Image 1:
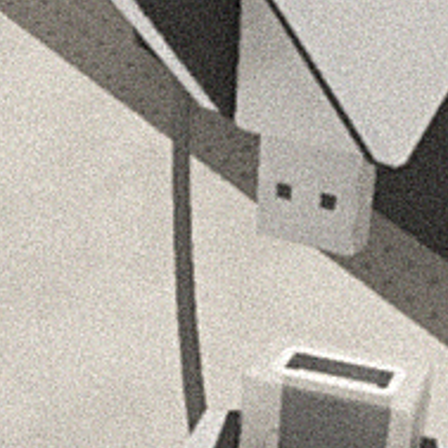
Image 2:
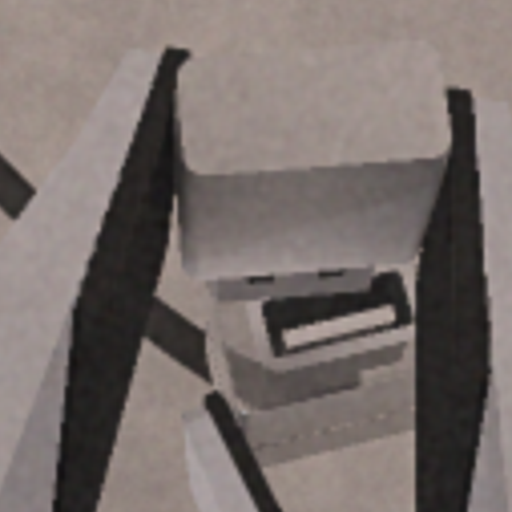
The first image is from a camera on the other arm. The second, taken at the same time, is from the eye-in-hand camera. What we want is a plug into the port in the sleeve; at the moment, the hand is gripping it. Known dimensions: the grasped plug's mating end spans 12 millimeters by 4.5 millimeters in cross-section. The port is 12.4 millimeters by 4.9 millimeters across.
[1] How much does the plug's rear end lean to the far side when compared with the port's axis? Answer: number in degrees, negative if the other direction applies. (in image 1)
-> 0
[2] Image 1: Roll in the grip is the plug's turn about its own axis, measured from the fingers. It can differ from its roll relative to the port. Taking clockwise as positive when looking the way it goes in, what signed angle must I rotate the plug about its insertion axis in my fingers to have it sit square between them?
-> 13°
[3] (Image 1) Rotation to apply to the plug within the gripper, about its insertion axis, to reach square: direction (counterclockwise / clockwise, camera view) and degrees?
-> clockwise, 13°
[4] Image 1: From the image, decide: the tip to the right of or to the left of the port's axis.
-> Left
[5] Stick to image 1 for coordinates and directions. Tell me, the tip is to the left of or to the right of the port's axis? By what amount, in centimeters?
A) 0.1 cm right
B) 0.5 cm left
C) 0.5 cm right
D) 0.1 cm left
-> B
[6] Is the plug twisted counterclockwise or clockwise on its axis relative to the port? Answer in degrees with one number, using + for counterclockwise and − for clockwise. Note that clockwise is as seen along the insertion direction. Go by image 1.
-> -9
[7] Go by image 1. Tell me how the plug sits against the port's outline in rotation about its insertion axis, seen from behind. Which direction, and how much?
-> Clockwise, 9 degrees
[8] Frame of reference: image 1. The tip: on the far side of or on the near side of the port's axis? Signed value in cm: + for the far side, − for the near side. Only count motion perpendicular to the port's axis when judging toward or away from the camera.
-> 0.1
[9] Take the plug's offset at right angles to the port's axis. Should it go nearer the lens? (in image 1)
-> Yes
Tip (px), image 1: [310, 239]
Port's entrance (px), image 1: [339, 370]
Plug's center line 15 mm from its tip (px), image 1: [321, 107]
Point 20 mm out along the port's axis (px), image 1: [355, 206]
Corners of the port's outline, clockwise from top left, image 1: [295, 350], [396, 371], [386, 390], [282, 368]
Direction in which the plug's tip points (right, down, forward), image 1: [-0.08, 0.90, 0.42]
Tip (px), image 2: [289, 269]
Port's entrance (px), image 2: [337, 313]
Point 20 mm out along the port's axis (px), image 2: [353, 238]
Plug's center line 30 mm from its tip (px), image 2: [310, 131]
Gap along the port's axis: 1.5 cm
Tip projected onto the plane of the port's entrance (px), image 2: [282, 323]
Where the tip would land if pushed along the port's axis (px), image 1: [301, 361]
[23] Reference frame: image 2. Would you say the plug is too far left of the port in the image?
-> Yes
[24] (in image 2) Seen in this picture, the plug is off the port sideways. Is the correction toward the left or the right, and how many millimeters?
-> Toward the right, 4 mm
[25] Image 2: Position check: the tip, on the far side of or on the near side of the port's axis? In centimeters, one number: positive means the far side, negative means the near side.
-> -0.2
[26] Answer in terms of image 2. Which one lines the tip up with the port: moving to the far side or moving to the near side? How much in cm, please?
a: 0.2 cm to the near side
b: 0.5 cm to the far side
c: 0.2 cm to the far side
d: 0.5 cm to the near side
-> c
